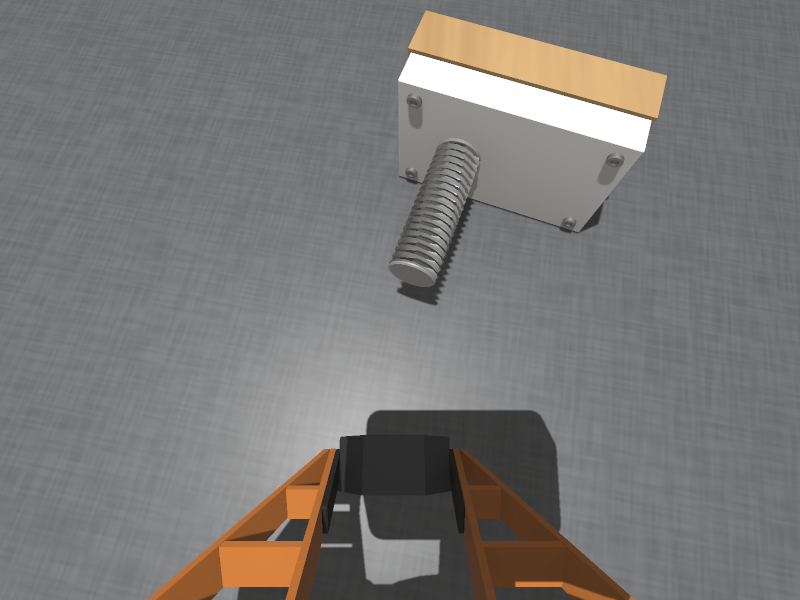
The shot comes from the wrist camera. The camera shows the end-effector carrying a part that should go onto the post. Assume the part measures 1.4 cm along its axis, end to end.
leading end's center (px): [394, 436]
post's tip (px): [411, 275]
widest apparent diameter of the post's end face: 47 px
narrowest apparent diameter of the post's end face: 17 px
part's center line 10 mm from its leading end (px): [394, 476]
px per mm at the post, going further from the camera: 1.2
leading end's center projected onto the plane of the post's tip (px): [448, 286]
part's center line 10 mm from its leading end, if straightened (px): [381, 473]
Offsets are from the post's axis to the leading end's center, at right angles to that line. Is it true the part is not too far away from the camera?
Yes
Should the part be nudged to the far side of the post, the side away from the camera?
Yes
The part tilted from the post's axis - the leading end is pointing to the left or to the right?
left
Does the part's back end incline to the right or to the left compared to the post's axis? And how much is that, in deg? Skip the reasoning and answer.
right, 20 degrees
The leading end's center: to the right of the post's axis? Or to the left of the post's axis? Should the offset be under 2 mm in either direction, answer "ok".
right
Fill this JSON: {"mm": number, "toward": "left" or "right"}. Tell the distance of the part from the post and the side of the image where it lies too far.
{"mm": 11.6, "toward": "right"}
